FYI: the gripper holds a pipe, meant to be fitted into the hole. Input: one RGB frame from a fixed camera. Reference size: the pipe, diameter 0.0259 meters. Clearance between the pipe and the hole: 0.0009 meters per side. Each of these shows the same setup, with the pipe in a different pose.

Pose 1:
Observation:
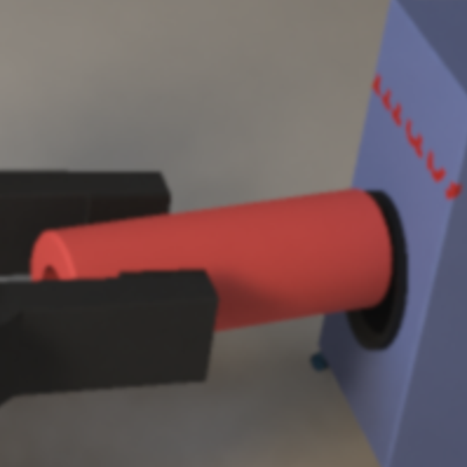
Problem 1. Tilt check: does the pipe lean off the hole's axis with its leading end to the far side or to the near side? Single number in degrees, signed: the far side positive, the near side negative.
8
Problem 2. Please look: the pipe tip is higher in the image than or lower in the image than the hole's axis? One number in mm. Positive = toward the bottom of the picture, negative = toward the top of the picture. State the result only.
-5
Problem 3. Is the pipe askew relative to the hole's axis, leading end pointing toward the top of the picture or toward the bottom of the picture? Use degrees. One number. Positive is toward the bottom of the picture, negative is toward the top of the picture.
-7

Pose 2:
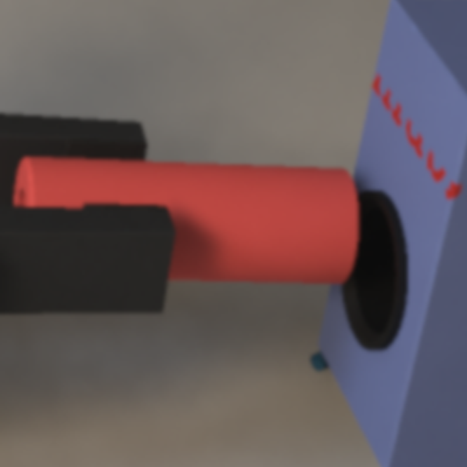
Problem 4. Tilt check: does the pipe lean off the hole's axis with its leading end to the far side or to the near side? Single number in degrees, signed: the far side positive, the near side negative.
-4
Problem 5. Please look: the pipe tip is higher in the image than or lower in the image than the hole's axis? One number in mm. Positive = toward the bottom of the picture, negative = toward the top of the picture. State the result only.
-10
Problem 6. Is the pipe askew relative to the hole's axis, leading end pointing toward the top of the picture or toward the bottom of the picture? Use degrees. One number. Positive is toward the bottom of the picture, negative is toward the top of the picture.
2

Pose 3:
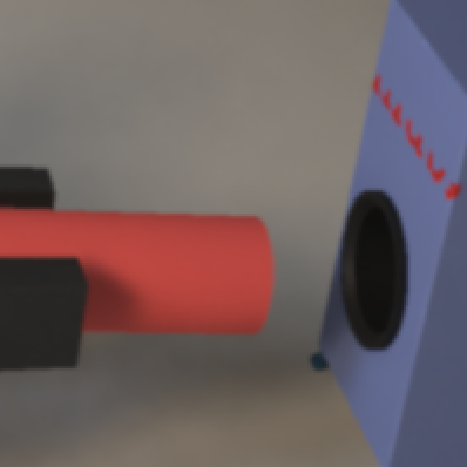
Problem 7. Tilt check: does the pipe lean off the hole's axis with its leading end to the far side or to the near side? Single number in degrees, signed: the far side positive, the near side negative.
1
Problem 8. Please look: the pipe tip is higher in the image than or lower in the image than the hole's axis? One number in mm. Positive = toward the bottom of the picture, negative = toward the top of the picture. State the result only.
1
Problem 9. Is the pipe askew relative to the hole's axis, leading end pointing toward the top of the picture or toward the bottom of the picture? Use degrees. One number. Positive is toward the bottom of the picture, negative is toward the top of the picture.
2

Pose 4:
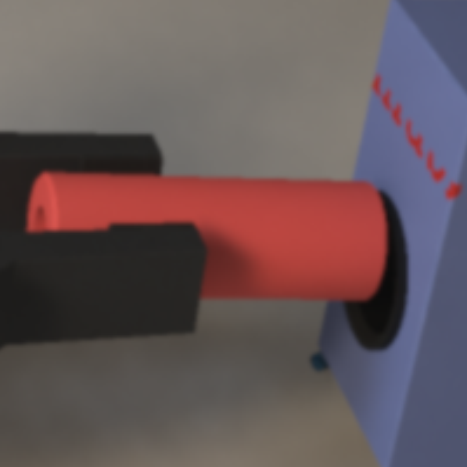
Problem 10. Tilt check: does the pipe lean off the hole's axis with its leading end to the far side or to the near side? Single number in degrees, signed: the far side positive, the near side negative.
0
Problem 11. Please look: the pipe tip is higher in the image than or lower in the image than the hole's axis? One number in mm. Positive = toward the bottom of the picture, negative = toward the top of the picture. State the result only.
-6
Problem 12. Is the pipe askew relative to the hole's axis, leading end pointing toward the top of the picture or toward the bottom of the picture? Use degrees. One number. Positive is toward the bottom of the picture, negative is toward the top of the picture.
2

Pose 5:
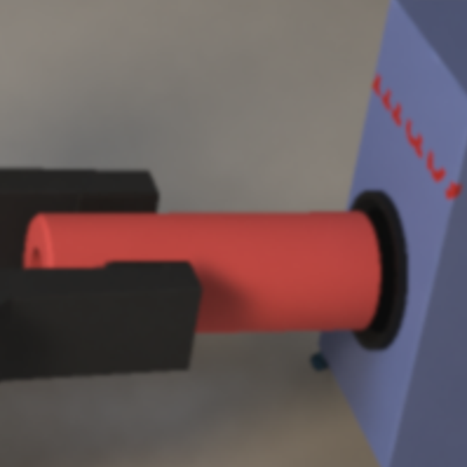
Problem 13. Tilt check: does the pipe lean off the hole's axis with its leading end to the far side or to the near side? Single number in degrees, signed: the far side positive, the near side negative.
0
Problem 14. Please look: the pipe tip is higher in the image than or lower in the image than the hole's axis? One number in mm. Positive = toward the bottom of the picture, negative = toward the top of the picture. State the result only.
0
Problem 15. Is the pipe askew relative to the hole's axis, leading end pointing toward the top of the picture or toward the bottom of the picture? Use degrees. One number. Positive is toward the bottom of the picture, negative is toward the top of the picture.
0

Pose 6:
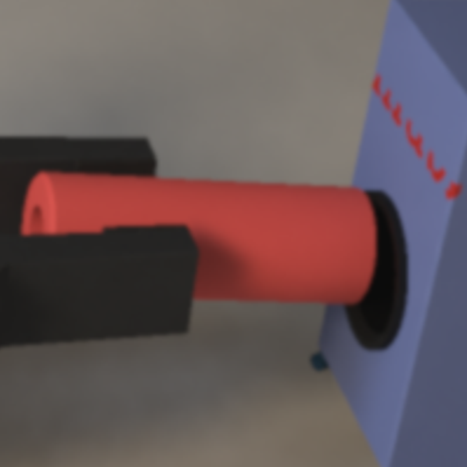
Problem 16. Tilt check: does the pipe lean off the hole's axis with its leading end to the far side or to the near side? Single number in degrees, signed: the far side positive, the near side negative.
2
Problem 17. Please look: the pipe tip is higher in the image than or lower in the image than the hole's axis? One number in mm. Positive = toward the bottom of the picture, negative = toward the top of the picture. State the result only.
-6
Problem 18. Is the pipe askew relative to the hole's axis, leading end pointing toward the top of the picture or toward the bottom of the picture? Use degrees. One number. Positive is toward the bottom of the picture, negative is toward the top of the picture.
3

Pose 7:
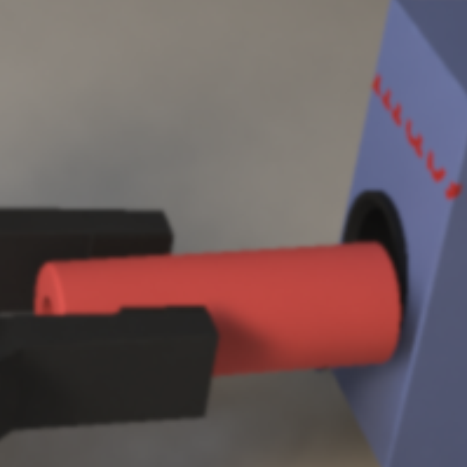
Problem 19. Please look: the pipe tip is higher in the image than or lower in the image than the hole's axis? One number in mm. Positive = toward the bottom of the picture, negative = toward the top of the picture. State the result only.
7
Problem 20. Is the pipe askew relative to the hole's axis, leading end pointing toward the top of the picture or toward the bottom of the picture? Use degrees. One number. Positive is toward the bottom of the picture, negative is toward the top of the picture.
-3

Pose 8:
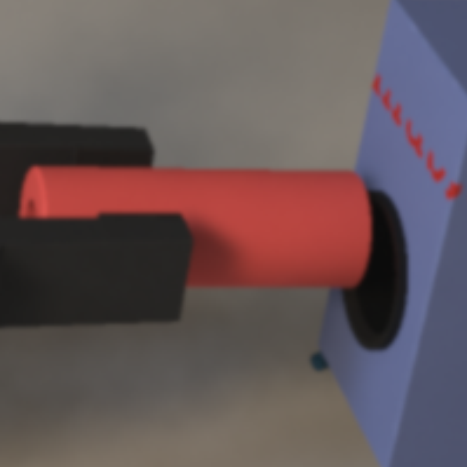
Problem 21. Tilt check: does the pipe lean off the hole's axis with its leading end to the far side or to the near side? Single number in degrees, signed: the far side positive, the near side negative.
0
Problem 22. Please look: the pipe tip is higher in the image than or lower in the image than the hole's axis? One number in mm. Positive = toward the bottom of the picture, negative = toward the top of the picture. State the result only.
-9
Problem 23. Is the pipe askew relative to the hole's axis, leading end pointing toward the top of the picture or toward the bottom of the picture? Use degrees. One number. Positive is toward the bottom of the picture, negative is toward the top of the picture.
1
